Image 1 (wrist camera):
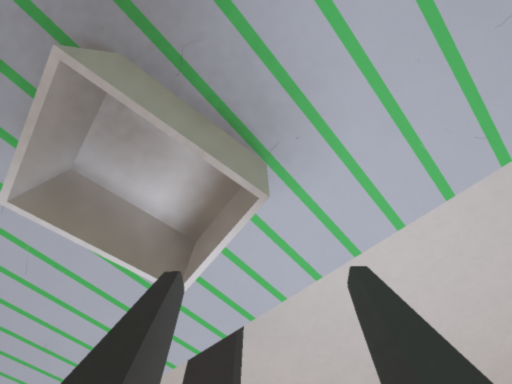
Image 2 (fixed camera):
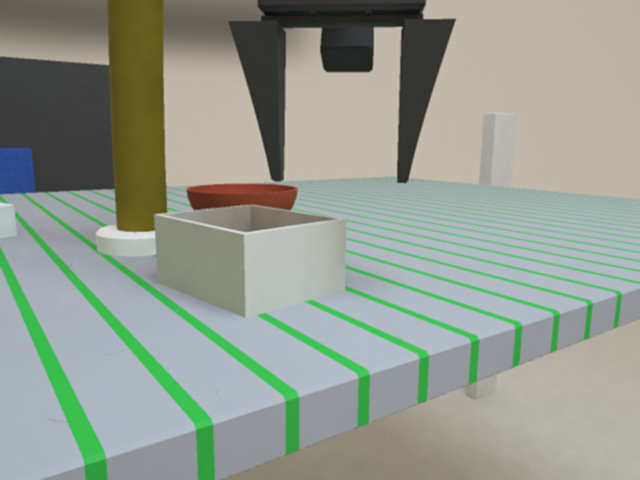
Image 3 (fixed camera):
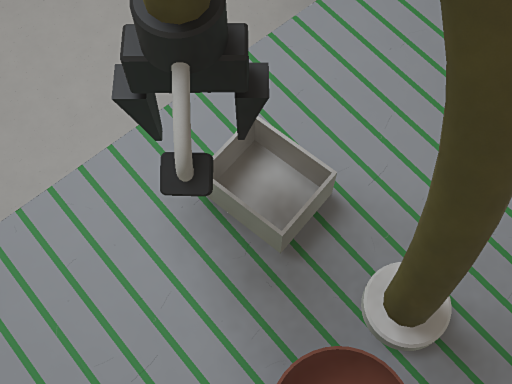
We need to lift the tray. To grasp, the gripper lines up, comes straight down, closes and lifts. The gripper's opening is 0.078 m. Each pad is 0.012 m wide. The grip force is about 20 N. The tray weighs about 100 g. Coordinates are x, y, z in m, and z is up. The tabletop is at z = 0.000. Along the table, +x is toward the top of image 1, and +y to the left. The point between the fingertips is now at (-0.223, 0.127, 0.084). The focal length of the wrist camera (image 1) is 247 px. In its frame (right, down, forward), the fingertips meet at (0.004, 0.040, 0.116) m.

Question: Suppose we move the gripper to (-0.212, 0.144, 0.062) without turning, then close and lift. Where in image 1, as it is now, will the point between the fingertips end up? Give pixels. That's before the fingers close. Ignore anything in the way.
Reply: (232, 232)

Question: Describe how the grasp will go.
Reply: The fingers miss it, and close on air.
